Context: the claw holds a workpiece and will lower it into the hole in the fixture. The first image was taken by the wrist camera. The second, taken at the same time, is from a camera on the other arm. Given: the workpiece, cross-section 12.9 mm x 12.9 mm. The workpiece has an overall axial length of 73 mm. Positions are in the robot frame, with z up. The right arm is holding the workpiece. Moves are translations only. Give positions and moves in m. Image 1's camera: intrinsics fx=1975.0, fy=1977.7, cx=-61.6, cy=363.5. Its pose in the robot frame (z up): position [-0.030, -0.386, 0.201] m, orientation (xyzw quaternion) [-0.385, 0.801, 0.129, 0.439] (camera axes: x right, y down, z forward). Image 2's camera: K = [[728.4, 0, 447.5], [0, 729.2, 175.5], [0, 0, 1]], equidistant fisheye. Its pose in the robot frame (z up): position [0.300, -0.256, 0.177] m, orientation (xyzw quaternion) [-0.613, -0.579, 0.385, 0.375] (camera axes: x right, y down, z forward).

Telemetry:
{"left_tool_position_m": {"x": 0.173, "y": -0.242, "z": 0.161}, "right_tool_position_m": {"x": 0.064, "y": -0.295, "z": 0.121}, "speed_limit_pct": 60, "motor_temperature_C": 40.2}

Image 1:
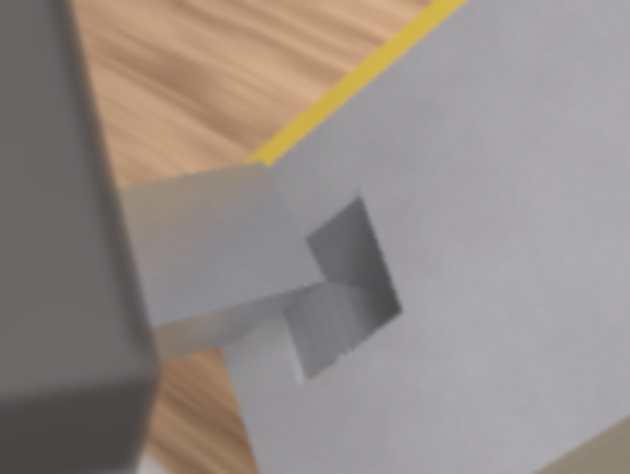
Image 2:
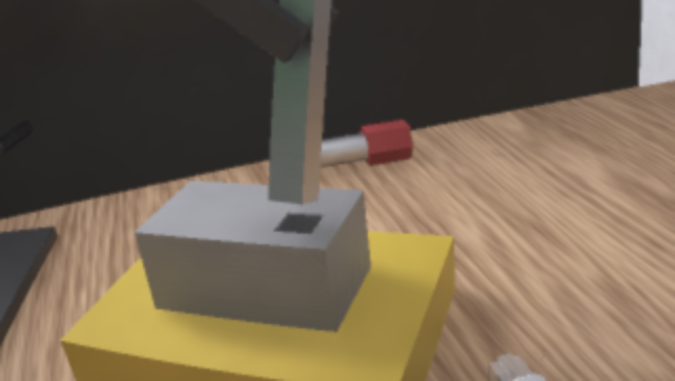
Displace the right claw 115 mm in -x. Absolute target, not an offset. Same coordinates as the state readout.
{"x": -0.051, "y": -0.295, "z": 0.121}

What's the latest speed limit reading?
60%
